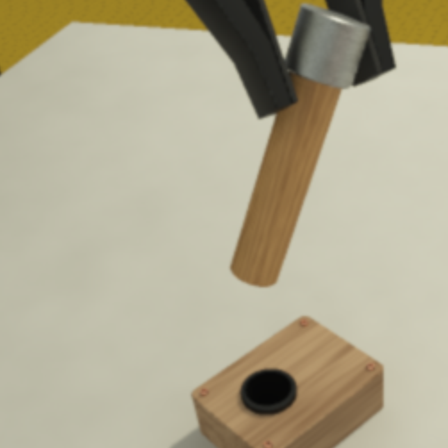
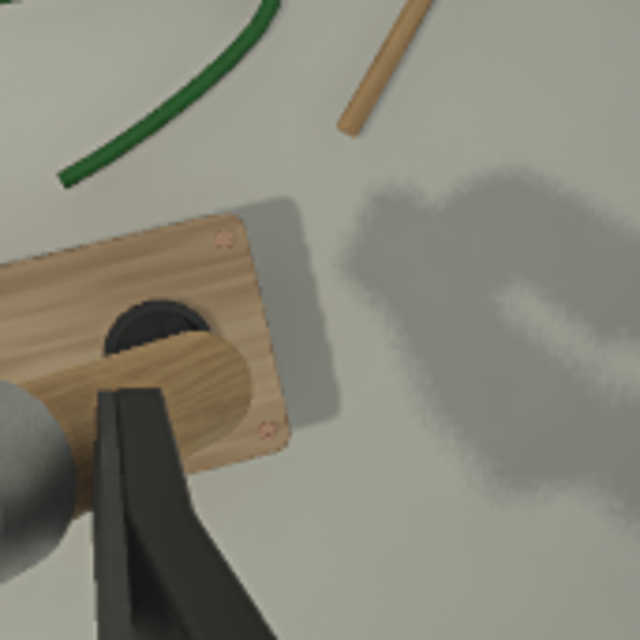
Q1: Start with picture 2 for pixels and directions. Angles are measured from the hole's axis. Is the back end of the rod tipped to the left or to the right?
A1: left
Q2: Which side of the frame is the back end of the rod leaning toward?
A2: Left
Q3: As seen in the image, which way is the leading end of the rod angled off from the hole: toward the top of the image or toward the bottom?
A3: top
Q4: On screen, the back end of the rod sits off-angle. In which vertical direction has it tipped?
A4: Down
